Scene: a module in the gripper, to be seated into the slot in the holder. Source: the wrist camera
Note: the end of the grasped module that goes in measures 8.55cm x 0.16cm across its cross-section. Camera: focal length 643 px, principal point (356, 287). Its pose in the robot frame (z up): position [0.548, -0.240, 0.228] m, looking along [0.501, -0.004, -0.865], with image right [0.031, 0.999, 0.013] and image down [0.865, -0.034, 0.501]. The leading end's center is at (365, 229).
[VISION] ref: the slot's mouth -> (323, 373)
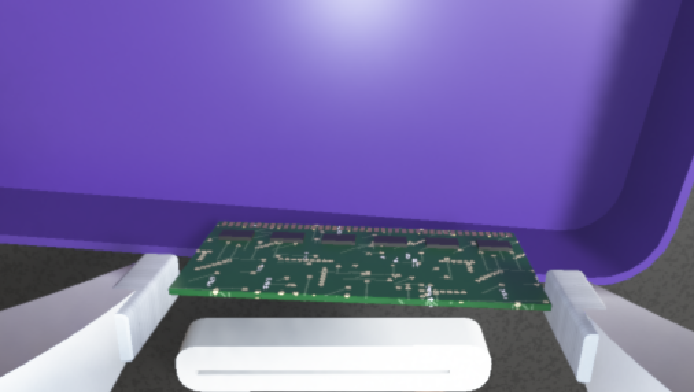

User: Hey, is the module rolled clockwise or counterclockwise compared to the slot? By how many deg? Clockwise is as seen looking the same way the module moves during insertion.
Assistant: 1° clockwise

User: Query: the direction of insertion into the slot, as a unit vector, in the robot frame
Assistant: [0.00, 0.00, -1.00]

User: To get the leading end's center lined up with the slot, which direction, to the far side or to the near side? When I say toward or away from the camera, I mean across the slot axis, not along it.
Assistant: far side

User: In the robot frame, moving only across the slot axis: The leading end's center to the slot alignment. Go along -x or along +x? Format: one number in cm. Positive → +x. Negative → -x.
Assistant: 5.5

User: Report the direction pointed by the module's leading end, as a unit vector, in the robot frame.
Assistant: [0.11, 0.05, -0.99]

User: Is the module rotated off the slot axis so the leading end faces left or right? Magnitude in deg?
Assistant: 3° right

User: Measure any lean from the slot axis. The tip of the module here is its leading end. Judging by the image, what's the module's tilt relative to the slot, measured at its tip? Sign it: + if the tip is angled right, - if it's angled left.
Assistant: 3°

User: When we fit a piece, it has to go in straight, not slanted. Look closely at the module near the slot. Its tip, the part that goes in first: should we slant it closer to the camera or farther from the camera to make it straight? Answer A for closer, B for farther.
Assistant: A

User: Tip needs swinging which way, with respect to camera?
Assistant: Toward the camera.
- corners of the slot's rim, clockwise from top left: (201, 370), (445, 370), (444, 375), (201, 375)
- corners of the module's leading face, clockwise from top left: (226, 221), (506, 232), (505, 237), (226, 226)
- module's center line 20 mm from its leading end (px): (362, 254)
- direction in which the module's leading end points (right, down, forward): [0.04, -0.41, 0.91]
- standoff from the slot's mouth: 0.4 cm
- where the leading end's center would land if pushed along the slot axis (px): (364, 223)
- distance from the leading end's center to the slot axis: 5.7 cm
